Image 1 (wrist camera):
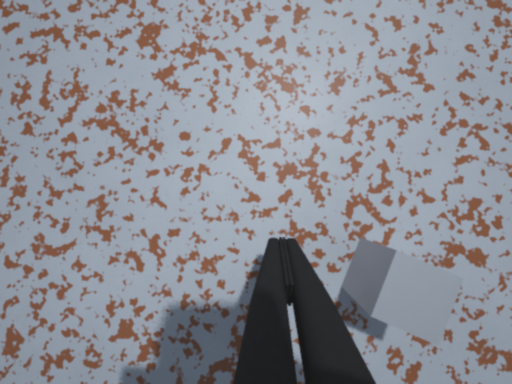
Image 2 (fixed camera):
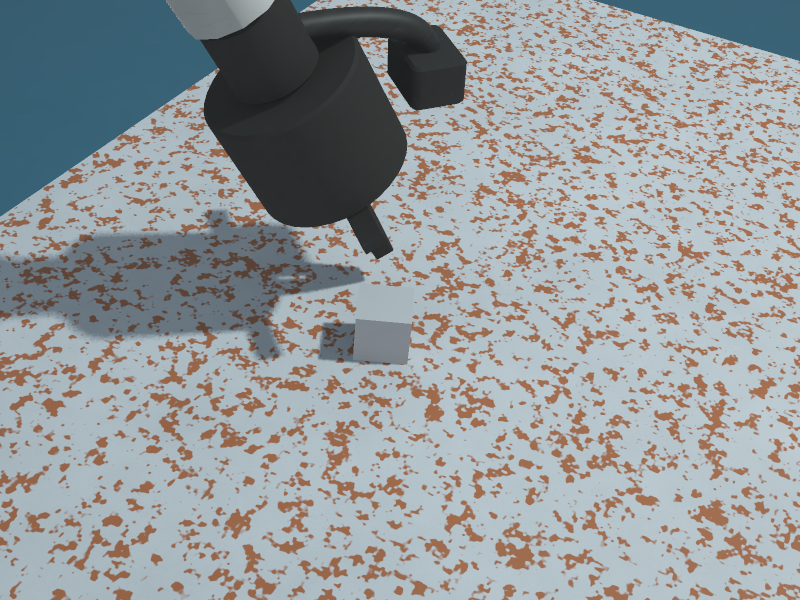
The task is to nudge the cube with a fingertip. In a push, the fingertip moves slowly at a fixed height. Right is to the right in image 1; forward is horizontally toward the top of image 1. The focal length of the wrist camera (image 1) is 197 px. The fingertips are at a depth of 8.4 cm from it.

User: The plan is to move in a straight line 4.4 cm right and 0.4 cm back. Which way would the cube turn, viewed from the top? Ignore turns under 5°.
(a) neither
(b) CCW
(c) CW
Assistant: c

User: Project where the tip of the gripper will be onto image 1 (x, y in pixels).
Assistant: [386, 256]

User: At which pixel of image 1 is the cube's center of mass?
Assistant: [393, 282]
